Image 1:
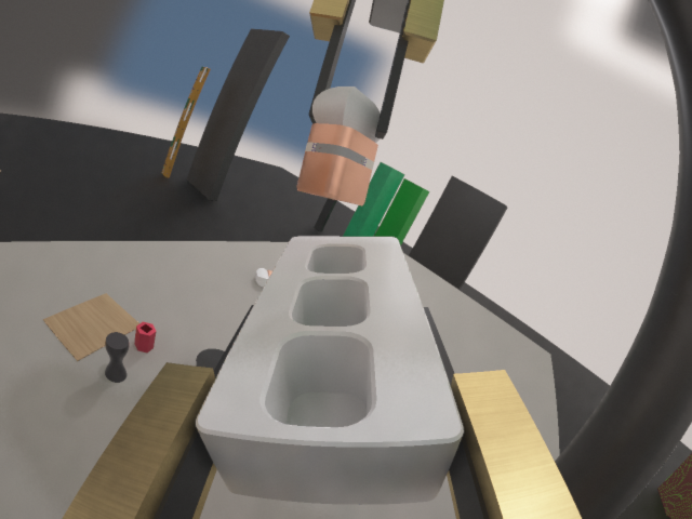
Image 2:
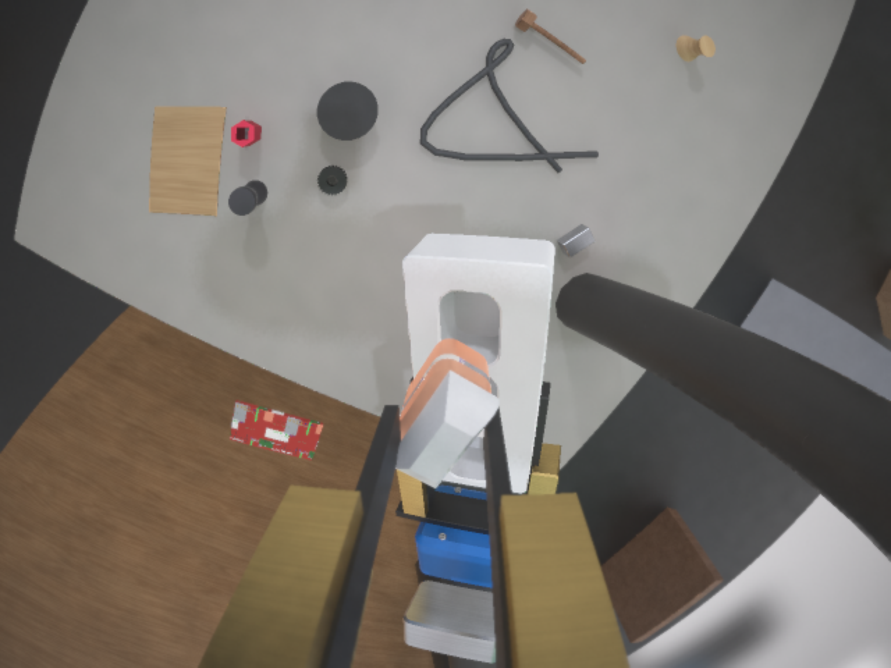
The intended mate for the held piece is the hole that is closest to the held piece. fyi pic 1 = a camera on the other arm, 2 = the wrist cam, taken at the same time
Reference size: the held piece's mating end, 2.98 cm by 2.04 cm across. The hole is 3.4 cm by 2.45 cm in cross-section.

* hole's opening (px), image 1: (336, 257)
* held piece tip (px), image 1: (331, 198)
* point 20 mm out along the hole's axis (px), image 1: (336, 214)
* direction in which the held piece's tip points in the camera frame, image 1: [-0.23, 0.96, 0.16]
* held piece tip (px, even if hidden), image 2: (446, 379)
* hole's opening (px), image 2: (468, 331)
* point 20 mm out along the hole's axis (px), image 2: (456, 358)
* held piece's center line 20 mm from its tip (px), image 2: (444, 405)
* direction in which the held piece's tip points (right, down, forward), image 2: [0.04, -0.32, 0.95]
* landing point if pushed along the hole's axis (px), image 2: (464, 338)
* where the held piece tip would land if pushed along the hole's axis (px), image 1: (332, 260)
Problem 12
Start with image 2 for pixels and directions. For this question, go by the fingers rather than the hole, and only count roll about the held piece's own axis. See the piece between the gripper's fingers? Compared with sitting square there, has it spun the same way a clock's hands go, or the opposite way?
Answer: It has spun the same way as a clock's hands, by 32°.
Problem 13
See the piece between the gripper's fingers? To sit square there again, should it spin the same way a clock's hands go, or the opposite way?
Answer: It should spin the opposite way to a clock's hands, by 32°.
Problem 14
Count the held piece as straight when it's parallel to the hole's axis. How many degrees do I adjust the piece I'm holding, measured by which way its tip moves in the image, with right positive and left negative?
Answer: 8°
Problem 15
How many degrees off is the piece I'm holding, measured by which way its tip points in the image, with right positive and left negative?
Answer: -8°
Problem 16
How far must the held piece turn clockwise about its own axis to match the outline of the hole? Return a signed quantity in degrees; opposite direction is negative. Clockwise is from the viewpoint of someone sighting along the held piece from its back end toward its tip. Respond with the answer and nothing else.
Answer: -32
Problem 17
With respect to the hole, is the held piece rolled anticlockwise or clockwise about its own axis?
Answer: clockwise
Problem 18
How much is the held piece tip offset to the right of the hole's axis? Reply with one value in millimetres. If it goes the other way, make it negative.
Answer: 0
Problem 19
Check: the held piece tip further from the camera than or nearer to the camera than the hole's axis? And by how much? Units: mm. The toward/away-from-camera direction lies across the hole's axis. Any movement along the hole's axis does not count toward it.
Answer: further, 4 mm
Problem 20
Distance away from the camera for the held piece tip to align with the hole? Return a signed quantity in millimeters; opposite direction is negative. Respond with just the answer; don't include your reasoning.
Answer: -4
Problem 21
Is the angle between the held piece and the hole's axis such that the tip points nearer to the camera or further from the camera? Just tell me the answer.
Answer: further
